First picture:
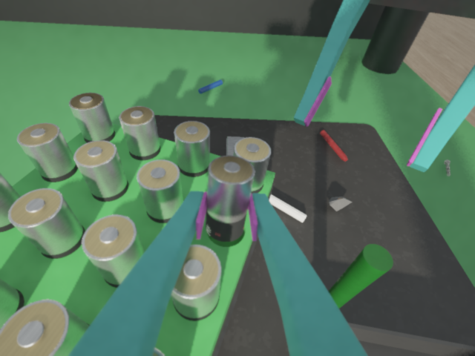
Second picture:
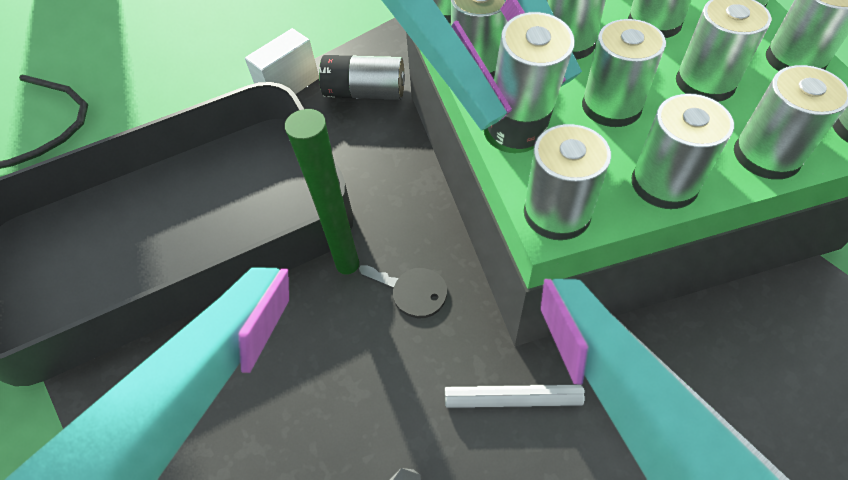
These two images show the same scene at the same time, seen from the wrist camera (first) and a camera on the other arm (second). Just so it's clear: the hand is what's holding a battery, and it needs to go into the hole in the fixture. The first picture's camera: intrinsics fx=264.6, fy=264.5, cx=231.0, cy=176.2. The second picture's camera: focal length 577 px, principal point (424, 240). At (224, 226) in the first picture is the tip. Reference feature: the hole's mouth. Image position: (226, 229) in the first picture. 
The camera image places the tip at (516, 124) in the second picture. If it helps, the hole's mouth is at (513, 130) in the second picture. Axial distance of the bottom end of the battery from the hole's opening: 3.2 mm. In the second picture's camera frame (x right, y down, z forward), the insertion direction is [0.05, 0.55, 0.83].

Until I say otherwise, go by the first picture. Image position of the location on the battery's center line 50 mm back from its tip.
(231, 168)
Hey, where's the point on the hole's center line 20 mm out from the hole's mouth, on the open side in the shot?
(227, 212)
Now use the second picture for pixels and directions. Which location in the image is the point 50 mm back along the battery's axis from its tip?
(538, 37)
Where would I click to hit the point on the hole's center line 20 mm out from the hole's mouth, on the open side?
(517, 96)
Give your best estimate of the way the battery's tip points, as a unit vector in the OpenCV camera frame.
[-0.01, 0.44, 0.90]
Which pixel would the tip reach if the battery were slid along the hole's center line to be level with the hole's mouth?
(516, 130)
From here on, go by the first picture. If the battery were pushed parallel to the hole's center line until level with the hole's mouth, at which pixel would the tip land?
(224, 228)
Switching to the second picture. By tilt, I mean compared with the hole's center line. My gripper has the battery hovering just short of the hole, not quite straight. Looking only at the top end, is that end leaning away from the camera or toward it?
Toward the camera.
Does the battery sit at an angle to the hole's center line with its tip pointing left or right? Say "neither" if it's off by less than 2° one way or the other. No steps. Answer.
left
